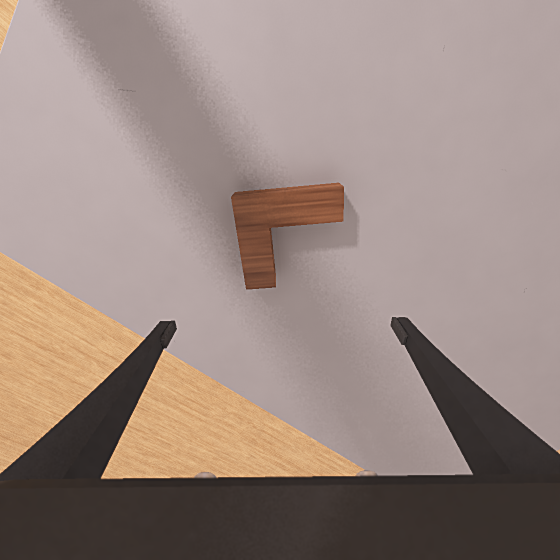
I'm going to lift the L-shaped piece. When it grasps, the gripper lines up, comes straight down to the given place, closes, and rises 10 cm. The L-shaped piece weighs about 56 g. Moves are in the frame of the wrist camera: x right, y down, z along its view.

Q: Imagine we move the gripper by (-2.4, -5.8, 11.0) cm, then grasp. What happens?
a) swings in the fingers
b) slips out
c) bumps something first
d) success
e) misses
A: d

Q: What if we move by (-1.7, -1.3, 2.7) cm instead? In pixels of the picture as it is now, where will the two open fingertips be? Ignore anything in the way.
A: (164, 295) and (344, 292)

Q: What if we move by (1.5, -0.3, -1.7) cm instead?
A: (195, 322) and (439, 319)

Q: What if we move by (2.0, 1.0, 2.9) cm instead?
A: (227, 333) and (405, 330)

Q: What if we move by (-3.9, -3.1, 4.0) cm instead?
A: (138, 266) and (305, 263)

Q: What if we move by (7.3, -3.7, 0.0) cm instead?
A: (321, 251) and (536, 247)

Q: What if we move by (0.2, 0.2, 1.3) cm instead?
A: (189, 324) and (385, 321)

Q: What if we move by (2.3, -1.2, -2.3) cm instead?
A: (211, 304) and (467, 300)

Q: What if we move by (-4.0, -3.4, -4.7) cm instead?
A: (8, 247) and (327, 241)
